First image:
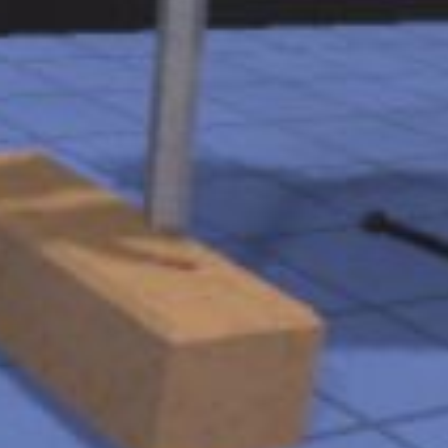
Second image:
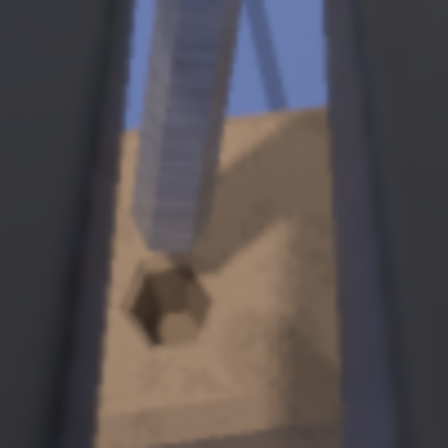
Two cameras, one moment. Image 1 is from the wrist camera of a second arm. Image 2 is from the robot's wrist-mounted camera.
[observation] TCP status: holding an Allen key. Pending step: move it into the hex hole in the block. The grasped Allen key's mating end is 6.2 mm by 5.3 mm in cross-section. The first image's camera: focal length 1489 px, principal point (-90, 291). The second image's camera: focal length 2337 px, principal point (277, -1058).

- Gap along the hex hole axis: 5.6 mm
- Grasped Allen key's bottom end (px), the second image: (169, 221)
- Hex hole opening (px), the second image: (172, 300)
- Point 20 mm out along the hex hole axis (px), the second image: (175, 151)
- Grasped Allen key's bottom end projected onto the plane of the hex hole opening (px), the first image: (158, 262)

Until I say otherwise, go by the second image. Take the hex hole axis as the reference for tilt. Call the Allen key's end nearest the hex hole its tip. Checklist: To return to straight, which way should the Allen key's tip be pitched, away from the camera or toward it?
The tip should be pitched 2° away from the camera.

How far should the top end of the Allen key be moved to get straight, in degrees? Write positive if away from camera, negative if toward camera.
-2°
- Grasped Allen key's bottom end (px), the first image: (164, 223)

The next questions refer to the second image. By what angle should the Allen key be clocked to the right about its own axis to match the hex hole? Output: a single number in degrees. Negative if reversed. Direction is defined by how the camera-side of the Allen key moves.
9
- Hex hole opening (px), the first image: (176, 260)

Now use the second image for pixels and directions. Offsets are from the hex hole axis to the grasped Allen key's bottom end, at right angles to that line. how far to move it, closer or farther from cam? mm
closer, 3.0 mm

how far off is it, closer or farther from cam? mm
farther, 3.0 mm

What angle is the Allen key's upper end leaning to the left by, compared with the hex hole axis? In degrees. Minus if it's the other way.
-4
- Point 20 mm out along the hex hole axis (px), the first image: (198, 120)
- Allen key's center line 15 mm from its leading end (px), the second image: (185, 100)
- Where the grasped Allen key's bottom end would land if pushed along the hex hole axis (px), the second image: (168, 261)

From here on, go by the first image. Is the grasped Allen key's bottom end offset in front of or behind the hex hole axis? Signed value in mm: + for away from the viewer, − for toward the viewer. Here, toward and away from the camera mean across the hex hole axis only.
-1.7

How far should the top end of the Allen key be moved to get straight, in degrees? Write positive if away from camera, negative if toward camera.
-2°

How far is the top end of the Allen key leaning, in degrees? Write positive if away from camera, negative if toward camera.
+2°
